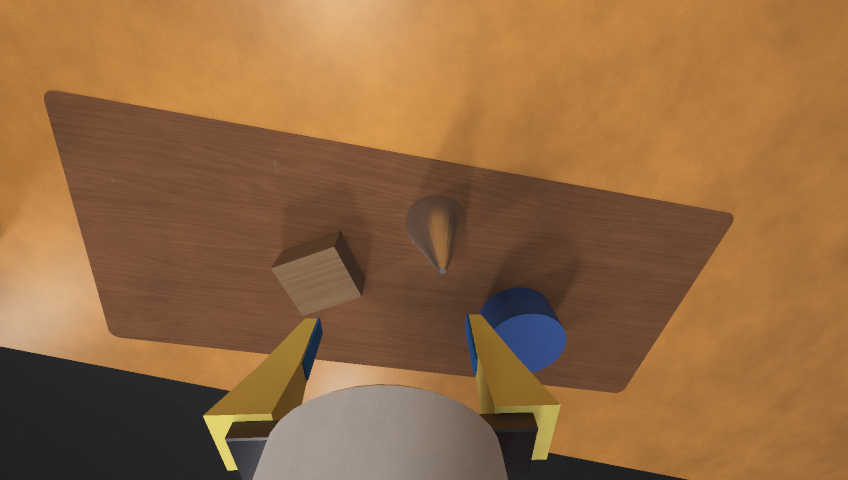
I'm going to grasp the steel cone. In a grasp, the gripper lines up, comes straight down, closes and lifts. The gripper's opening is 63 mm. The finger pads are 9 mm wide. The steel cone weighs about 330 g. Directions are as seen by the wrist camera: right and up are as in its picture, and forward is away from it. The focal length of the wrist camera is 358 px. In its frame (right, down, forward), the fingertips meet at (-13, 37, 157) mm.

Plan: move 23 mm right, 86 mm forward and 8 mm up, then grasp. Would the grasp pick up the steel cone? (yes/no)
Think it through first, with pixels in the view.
Open fingertips: (391, 282) and (484, 280)
Their height above the table: 46 mm
Way in: clear.
Between the pads: nothing. They close 9 mm to the side of it.
Answer: no

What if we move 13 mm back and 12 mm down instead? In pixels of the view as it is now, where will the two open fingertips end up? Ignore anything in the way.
(311, 363) and (469, 359)

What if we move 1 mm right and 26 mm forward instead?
(339, 313) and (462, 310)

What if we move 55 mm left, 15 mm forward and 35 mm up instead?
(216, 245) and (348, 242)

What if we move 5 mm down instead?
(321, 336) and (465, 332)

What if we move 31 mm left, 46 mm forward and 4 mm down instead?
(290, 312) and (401, 310)

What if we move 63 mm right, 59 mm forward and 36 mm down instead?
(454, 361) and (558, 358)

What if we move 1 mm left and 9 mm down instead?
(318, 346) and (462, 343)

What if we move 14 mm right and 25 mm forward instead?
(362, 313) and (486, 310)
